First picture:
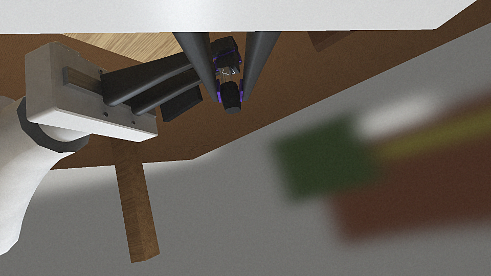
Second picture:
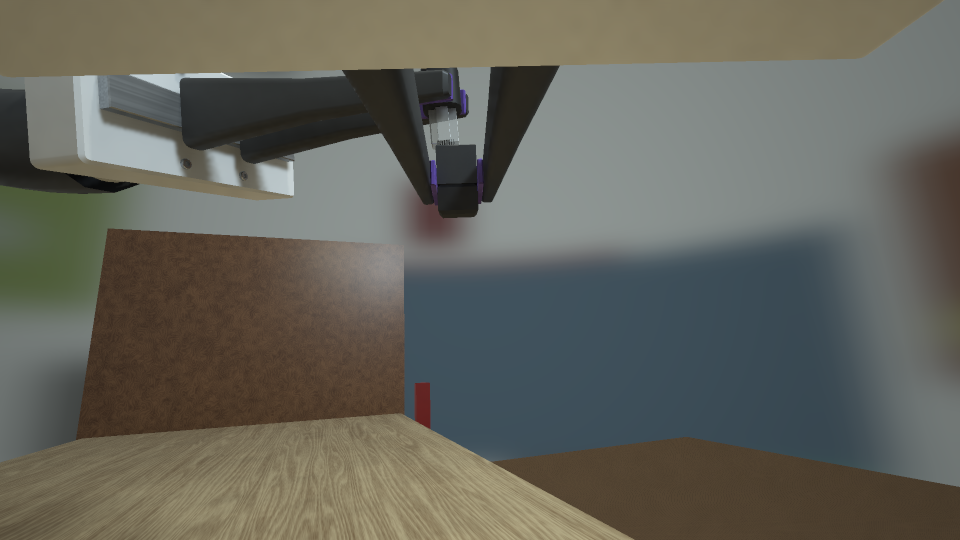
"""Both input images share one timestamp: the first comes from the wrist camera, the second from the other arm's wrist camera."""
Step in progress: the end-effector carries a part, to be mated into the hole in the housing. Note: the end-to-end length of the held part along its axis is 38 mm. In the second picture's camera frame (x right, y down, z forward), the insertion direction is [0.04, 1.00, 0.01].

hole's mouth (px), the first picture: (228, 70)
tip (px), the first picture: (226, 70)
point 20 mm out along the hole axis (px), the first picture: (230, 92)
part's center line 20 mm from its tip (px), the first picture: (229, 91)
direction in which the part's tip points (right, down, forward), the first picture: [-0.17, -0.96, 0.24]
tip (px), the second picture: (445, 145)
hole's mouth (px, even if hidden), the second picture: (455, 149)
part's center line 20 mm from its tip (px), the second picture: (441, 100)
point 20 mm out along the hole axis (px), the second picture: (453, 103)
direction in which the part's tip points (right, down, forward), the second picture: [0.09, 0.99, -0.09]
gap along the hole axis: 1.6 mm
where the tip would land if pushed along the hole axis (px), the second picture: (445, 149)
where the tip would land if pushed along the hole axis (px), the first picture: (226, 68)
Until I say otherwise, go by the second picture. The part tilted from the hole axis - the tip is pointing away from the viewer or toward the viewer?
toward
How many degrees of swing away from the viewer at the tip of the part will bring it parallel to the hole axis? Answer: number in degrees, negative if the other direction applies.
5.8
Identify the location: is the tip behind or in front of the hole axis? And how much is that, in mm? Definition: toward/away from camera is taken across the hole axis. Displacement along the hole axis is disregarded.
0.7 mm in front
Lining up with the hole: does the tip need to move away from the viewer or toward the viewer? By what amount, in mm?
0.7 mm away
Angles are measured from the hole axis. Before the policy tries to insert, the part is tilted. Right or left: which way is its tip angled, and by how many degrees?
Right, 2.5 degrees
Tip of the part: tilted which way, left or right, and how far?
2.5° to the right
